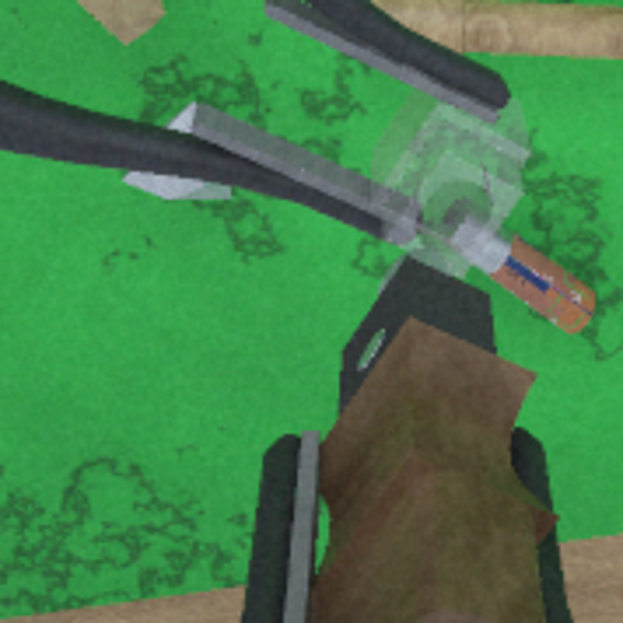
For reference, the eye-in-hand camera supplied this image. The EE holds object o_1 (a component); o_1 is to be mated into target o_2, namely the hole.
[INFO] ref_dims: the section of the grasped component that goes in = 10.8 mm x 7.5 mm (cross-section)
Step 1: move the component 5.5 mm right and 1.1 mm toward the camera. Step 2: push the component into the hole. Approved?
No. Swing the component's back end 3° toward the camera, pivoting on its leading end. Then make that move, and guide it straight in.
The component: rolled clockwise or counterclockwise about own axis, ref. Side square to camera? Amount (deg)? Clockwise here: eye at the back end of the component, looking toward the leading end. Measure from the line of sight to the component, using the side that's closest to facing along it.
clockwise, 31°
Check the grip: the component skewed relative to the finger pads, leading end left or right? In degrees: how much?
0°
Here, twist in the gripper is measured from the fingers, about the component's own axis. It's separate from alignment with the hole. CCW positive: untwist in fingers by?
+31°
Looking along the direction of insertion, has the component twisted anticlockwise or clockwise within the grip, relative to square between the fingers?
clockwise
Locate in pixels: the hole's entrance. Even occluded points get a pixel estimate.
(453, 217)
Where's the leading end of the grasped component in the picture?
(414, 280)
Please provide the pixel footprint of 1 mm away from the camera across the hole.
6.4
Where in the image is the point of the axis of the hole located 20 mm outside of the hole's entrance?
(462, 323)
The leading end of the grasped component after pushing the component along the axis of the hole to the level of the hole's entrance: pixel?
(413, 226)
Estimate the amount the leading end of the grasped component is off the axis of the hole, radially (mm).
5.6 mm
